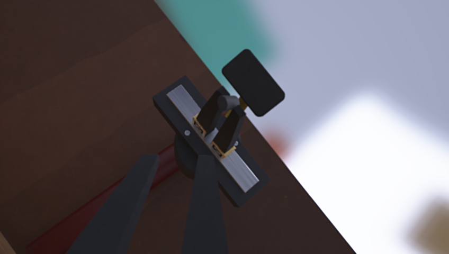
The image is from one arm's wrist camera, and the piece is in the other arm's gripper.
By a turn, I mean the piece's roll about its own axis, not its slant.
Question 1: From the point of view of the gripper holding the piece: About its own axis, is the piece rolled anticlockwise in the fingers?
Yes
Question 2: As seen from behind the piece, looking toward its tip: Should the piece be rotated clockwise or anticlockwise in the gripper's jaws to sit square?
Clockwise
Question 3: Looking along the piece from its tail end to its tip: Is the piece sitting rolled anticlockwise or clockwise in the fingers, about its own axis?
Anticlockwise
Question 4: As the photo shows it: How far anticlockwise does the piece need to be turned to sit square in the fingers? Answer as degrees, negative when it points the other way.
28
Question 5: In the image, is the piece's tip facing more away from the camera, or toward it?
Toward
